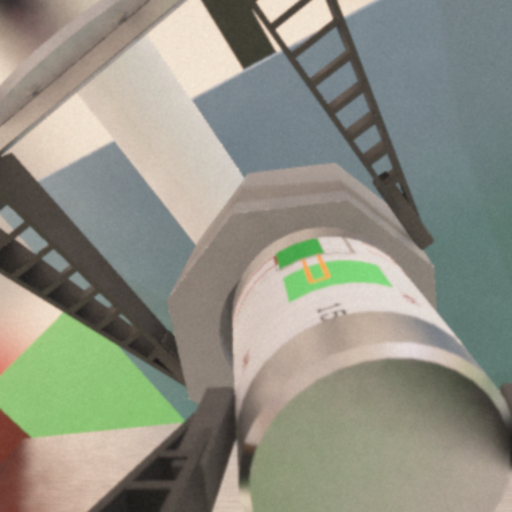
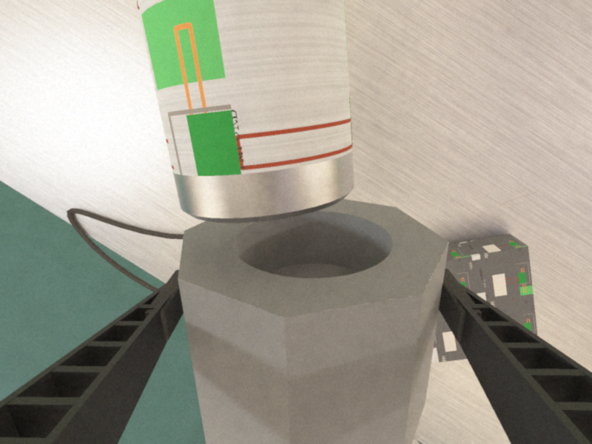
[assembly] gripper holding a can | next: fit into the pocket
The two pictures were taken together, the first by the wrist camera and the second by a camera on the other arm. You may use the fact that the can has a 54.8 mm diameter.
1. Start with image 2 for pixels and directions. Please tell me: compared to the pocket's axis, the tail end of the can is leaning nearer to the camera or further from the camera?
further

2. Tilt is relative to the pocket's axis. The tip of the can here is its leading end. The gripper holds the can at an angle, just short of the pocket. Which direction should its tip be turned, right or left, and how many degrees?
Left, 4.5 degrees

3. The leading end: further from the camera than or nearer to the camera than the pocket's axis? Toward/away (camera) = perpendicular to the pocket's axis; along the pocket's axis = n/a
nearer

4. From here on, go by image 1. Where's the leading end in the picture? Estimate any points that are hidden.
[321, 311]

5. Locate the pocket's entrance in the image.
[301, 332]

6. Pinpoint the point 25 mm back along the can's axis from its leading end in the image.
[333, 344]

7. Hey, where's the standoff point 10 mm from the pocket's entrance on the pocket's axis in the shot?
[302, 344]

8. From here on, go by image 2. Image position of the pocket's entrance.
[312, 237]

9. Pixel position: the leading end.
[269, 197]

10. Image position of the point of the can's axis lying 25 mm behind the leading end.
[258, 117]

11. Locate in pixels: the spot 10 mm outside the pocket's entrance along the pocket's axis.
[312, 211]

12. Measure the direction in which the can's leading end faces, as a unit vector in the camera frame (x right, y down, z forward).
[0.11, 0.95, 0.31]

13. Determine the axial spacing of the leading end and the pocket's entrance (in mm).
18.4

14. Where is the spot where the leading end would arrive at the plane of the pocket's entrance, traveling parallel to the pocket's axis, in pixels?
[271, 248]

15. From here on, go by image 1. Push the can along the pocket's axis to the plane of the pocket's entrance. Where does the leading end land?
[319, 291]
